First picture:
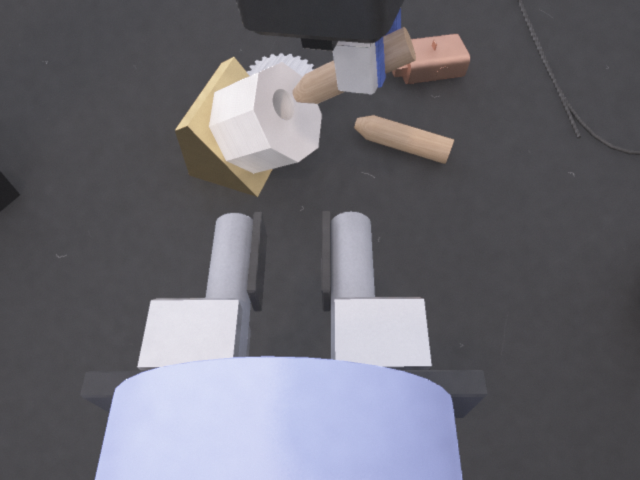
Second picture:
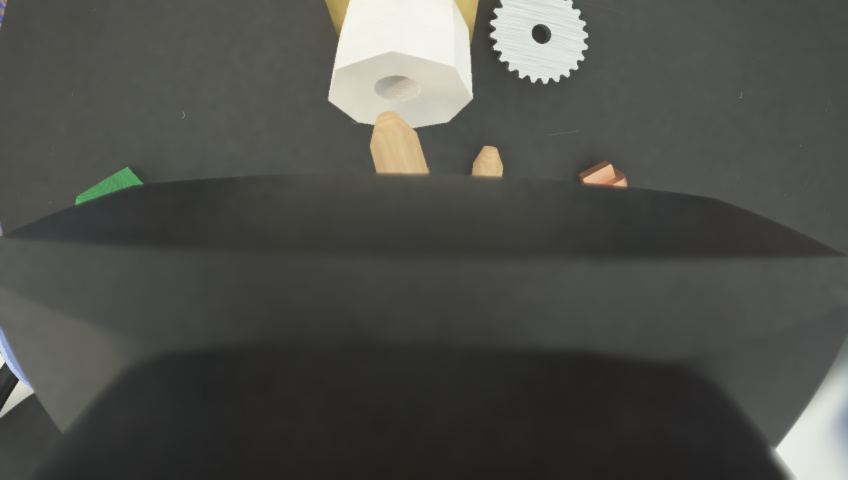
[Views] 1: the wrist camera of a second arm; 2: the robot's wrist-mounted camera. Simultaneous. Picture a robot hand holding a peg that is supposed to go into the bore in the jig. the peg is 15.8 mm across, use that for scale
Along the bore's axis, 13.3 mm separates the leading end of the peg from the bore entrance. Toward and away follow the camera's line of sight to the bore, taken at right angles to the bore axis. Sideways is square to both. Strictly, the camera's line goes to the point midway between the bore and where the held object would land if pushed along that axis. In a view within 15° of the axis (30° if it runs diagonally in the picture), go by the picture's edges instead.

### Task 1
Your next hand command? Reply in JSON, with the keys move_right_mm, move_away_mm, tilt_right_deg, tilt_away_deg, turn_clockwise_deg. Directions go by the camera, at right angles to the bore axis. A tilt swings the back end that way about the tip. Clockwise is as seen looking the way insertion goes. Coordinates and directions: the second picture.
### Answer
{"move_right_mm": 3.1, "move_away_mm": 3.3, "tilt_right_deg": -18, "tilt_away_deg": -3, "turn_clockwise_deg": 0}
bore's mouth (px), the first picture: (283, 104)
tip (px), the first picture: (295, 96)
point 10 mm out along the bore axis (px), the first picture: (297, 99)
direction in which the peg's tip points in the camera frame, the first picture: [-0.87, 0.26, 0.42]
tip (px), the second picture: (386, 115)
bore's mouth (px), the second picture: (397, 89)
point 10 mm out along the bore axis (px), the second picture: (395, 112)
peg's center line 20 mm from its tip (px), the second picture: (402, 170)
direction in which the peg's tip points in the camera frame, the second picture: [-0.28, -0.96, 0.05]
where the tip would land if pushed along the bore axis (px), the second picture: (389, 83)
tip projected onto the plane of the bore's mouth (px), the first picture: (277, 102)
